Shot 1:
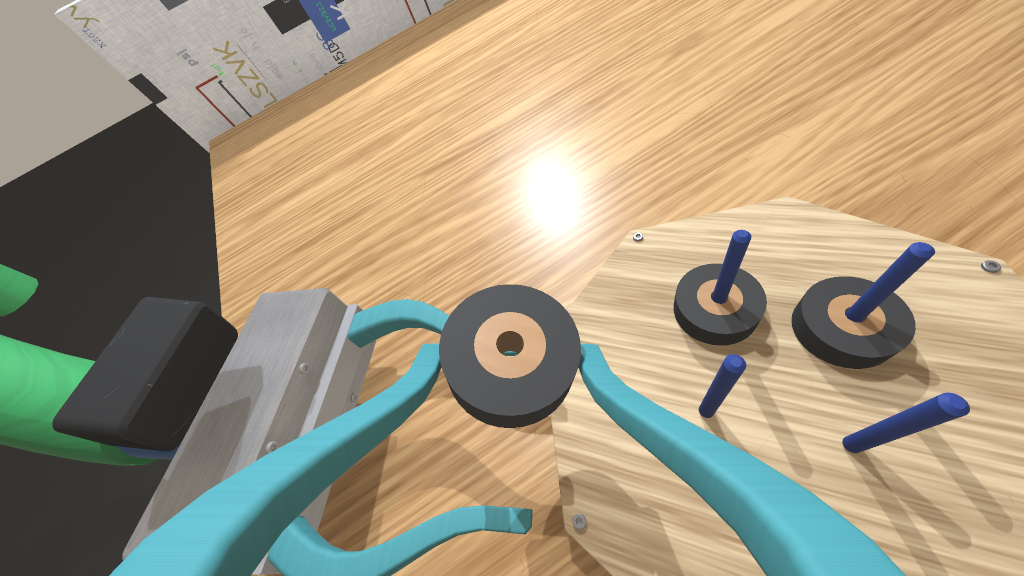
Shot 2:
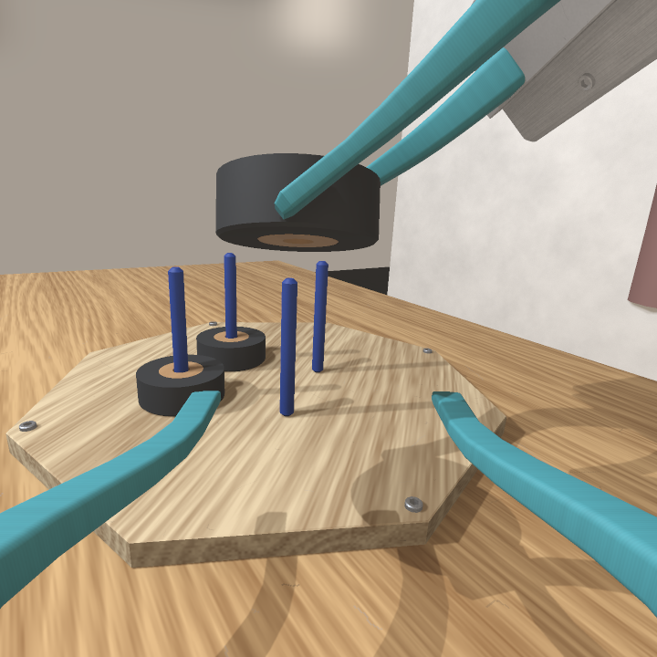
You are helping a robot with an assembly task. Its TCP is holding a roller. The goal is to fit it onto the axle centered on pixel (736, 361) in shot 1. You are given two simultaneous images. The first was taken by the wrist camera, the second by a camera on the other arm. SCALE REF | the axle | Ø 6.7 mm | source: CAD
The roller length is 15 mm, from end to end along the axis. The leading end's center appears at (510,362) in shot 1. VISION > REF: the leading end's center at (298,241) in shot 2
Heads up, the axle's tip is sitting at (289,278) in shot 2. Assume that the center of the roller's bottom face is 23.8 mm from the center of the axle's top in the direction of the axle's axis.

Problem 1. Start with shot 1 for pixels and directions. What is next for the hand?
Tilt the roller's back end 15° left, pivoting on its leading end. Shift the roller 71.2 mm right and 9.9 mm to the far side. Then guide it straight on.
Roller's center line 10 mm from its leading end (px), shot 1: (510,350)
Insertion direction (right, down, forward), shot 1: [0.26, 0.52, 0.82]
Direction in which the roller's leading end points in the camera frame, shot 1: [0.00, 0.54, 0.84]
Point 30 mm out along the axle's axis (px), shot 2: (291,206)
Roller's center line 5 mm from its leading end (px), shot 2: (298,221)
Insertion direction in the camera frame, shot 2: [-0.05, 0.95, 0.30]
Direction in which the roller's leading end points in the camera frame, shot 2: [-0.02, 1.00, 0.04]
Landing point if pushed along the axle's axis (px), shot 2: (295,330)
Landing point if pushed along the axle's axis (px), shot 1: (526,385)
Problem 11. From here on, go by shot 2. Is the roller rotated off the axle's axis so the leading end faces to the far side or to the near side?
Near side
